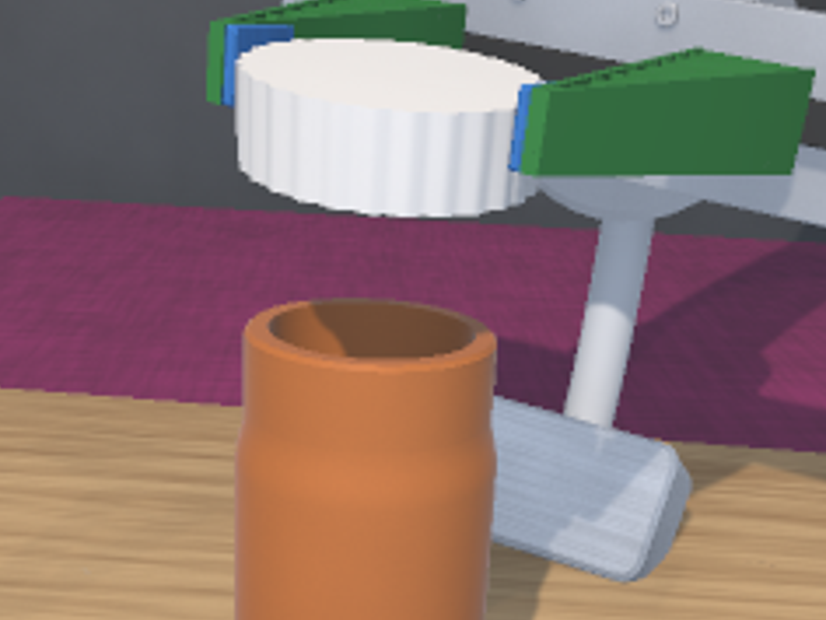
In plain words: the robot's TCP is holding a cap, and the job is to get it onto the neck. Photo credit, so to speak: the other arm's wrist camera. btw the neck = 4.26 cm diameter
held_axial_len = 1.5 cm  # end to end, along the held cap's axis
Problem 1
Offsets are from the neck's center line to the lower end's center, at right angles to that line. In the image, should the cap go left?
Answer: Yes
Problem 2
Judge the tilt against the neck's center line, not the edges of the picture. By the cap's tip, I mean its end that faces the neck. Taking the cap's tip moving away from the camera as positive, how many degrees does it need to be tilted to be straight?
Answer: -8°
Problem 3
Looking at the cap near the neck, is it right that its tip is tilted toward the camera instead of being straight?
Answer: No
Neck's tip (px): (372, 328)
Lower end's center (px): (391, 167)
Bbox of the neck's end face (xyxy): [250, 298, 492, 365]
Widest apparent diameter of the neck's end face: 243 px
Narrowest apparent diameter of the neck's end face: 66 px
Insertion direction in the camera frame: [-0.08, 0.94, 0.34]
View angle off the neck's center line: 74°
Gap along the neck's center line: 27.4 mm
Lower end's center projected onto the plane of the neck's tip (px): (384, 331)
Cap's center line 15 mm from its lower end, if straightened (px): (395, 70)
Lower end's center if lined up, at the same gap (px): (379, 165)
